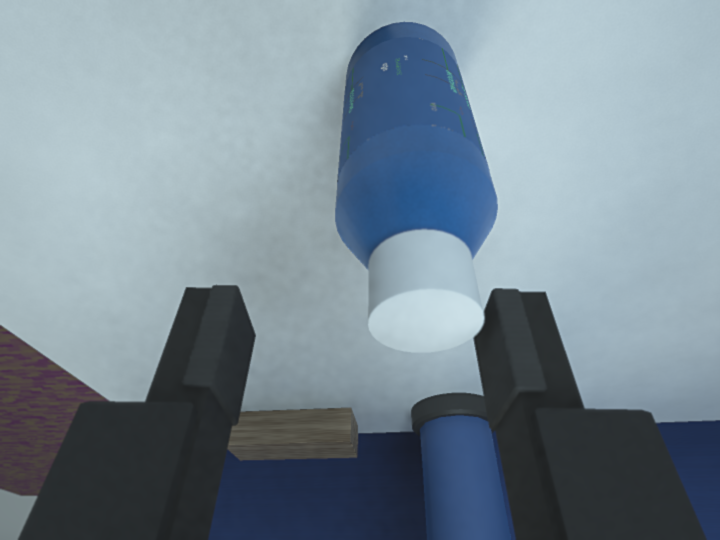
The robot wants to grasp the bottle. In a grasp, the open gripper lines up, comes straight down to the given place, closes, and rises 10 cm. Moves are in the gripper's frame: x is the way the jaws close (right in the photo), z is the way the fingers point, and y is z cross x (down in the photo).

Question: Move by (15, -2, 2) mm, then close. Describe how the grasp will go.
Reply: It's held firmly, and lifts cleanly.

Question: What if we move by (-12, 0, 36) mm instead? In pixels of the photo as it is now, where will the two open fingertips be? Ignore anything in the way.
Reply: (232, 219) and (424, 221)

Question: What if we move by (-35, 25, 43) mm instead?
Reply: (191, 256) and (355, 258)
